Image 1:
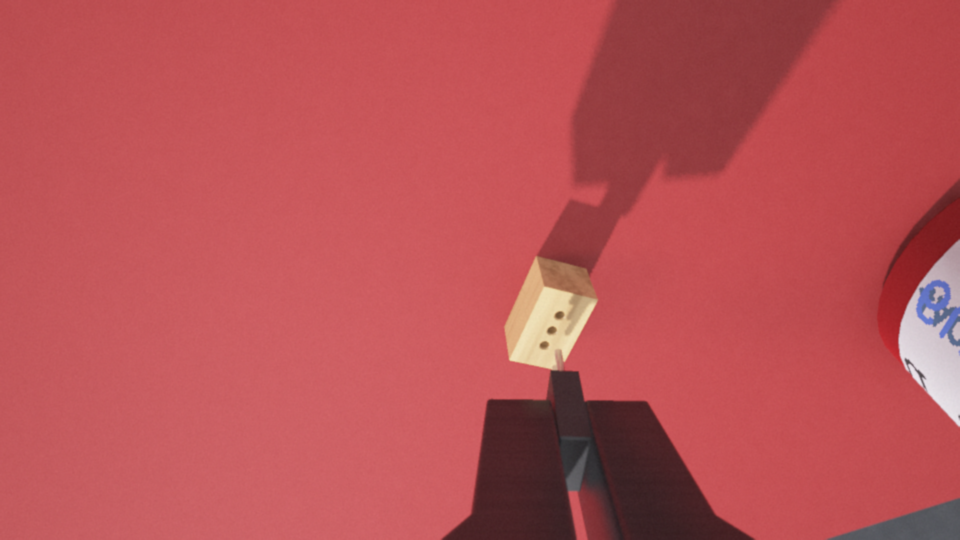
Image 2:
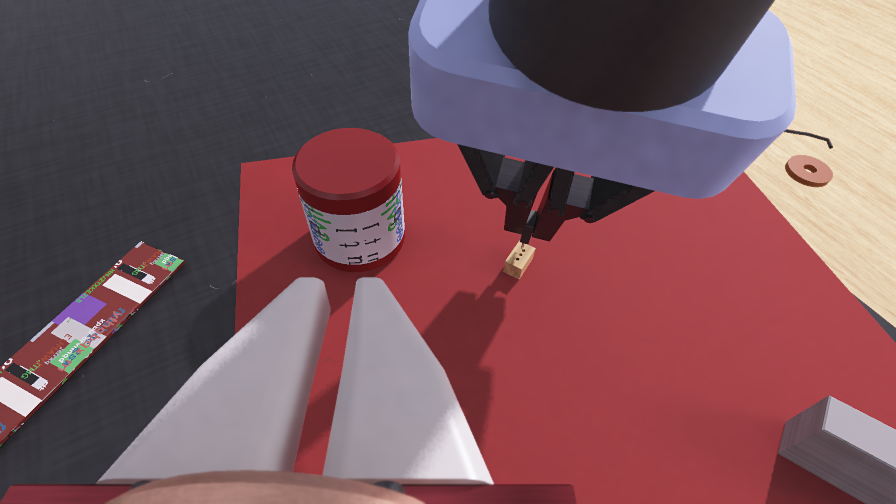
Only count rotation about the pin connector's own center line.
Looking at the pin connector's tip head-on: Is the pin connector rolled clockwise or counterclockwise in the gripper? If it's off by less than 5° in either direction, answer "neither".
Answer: neither
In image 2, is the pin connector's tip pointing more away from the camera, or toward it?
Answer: Away
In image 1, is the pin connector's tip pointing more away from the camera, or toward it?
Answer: Away
